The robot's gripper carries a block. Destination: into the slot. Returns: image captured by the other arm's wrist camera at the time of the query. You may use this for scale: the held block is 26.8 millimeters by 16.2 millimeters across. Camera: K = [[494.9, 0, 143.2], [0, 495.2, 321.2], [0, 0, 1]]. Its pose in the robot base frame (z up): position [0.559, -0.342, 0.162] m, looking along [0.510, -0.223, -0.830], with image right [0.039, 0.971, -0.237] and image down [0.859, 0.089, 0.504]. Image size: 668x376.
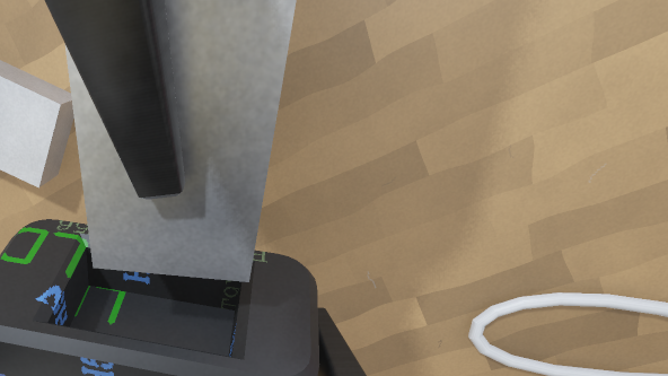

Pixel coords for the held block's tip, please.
(175, 246)

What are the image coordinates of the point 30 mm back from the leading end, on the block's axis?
(179, 71)

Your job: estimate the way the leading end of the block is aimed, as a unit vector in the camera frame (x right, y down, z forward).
[0.03, 0.70, 0.71]

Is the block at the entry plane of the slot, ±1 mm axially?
no

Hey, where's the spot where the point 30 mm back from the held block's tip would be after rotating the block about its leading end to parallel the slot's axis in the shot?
(190, 71)

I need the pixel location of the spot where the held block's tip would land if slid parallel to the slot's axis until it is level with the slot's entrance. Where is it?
(171, 289)

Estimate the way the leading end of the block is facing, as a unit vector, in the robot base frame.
[0.97, -0.07, -0.24]

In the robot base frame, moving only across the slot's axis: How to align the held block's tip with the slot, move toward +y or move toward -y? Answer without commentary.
-y

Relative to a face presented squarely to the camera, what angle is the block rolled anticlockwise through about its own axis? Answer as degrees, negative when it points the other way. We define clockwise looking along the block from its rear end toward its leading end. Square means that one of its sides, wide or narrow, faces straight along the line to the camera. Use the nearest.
-6

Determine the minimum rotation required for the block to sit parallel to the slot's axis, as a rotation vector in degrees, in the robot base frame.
[-1, 0, -3]

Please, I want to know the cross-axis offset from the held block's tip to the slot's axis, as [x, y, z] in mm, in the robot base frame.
[-0.3, -3.9, 0.7]

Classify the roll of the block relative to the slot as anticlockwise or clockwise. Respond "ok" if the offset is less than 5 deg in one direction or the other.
ok

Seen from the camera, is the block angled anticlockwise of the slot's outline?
Yes

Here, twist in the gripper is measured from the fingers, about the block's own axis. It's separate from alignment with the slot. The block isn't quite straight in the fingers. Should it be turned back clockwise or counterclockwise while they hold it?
It should be turned back clockwise, 3 degrees.

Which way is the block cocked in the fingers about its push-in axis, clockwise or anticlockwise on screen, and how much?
anticlockwise, 3°

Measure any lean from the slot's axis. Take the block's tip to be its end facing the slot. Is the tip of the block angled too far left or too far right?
Too far right

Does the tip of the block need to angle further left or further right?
Further left
